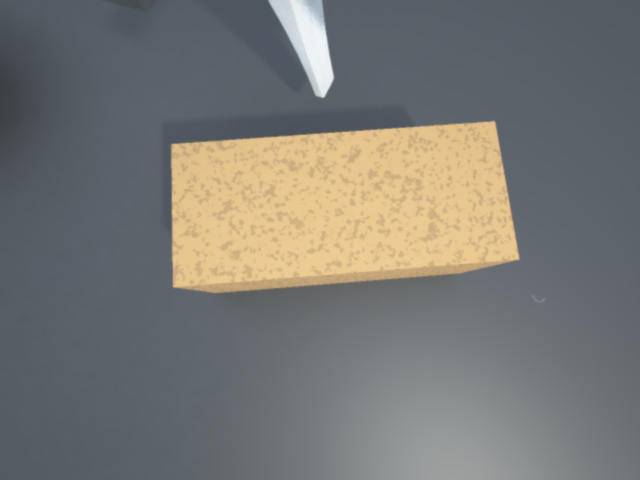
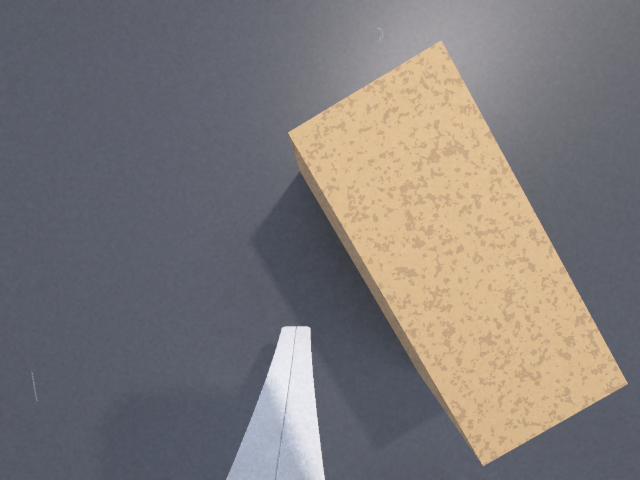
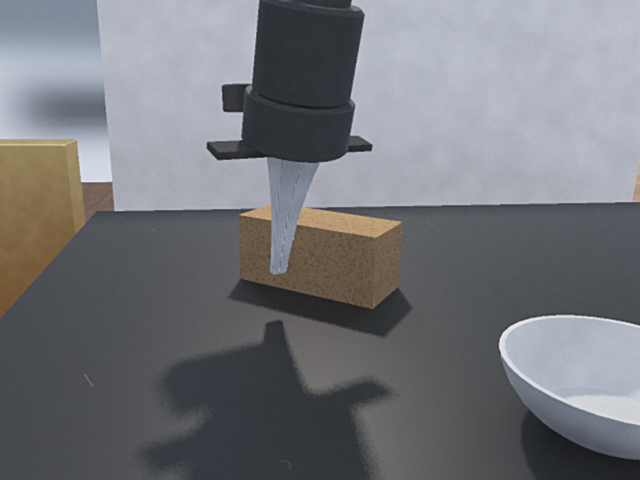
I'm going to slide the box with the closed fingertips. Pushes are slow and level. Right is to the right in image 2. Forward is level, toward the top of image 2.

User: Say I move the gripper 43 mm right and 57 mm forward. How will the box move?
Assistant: It slides, and turns clockwise by about 25° (seen from above).

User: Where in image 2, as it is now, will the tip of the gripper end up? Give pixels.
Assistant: (387, 210)

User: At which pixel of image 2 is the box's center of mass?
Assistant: (426, 253)
